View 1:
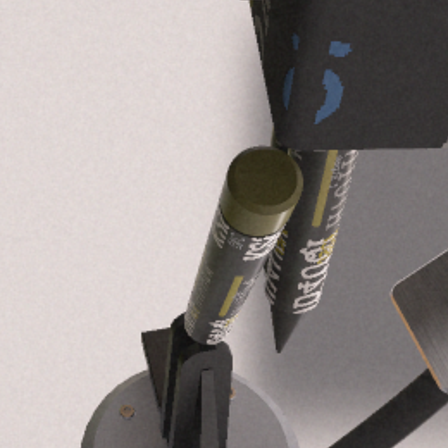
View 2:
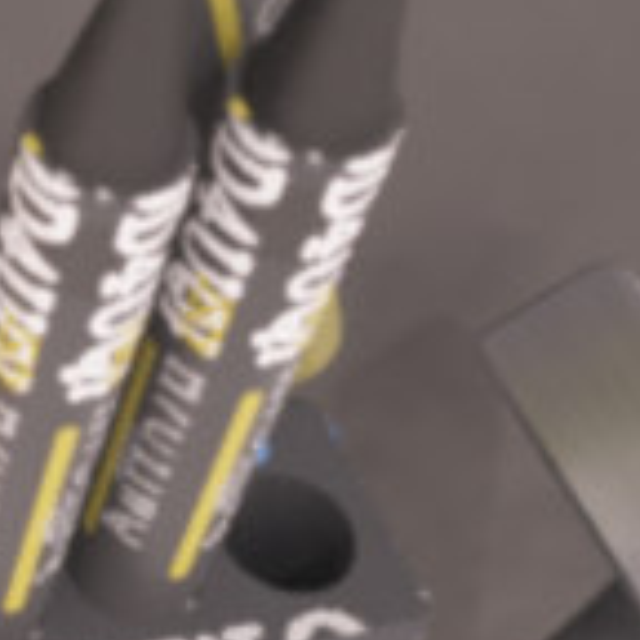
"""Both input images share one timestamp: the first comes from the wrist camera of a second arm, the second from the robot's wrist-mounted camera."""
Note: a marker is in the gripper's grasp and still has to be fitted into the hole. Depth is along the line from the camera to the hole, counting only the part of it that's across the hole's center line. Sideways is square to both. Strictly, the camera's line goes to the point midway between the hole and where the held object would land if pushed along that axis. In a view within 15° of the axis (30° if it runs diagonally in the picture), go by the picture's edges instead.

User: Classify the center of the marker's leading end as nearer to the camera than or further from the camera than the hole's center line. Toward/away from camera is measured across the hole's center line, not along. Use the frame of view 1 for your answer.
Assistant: nearer
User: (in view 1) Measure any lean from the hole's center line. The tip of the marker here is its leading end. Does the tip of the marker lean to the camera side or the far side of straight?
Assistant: It leans to the camera side, by 19°.
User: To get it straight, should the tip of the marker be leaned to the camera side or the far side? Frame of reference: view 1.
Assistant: Lean it 19° to the far side.
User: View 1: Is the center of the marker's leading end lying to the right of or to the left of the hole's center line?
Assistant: left
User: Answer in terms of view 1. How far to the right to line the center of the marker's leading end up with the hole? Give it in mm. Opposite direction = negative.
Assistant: 11
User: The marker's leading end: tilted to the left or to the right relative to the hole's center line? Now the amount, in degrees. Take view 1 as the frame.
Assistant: right, 7 deg
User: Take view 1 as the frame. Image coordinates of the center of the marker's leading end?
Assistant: x=266, y=177
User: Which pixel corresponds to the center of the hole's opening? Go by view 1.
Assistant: x=365, y=106
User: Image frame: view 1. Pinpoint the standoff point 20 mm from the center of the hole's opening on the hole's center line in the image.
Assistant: x=340, y=206
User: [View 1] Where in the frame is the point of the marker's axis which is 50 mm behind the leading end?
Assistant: x=223, y=280
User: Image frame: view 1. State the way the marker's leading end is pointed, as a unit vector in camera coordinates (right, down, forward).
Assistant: [0.01, -0.40, -0.92]
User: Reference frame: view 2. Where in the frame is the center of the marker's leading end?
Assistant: x=272, y=333
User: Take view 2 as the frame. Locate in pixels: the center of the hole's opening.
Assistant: x=286, y=532
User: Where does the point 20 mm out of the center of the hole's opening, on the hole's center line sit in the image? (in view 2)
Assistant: x=349, y=403
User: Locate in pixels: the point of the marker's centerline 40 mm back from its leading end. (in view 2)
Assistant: x=215, y=55
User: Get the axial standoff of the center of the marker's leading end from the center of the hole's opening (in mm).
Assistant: 12 mm
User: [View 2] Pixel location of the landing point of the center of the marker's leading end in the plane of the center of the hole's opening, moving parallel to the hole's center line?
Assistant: x=241, y=408
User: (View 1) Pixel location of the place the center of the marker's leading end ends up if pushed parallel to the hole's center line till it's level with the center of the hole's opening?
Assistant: x=275, y=115
